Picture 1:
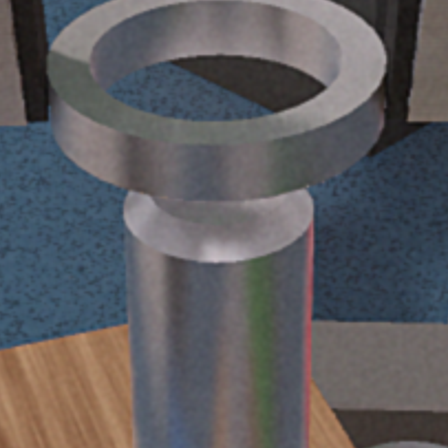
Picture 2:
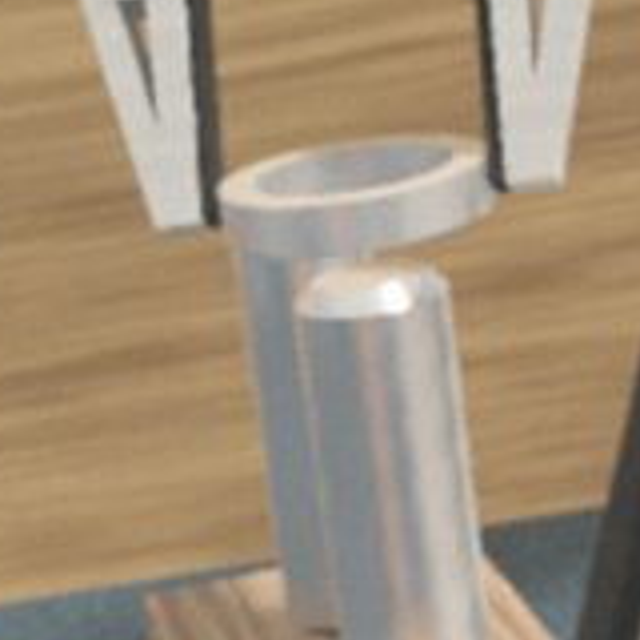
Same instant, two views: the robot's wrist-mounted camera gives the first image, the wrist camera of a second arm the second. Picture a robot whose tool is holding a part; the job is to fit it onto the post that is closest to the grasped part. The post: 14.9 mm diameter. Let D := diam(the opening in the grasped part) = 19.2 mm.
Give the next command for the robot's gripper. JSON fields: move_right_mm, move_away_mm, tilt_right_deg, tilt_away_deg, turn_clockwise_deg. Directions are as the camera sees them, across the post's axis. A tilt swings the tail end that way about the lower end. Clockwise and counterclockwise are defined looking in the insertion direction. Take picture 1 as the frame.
{"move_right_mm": 0.0, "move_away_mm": -1.5, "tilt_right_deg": 0, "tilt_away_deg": 0, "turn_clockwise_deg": 0}
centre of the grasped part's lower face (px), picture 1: [216, 114]
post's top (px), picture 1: [217, 186]
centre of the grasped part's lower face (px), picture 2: [358, 221]
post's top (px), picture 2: [367, 274]
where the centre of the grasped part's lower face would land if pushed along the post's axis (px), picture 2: [365, 278]
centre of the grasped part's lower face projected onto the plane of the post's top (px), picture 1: [217, 176]
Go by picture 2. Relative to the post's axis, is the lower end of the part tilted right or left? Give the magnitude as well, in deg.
0 degrees
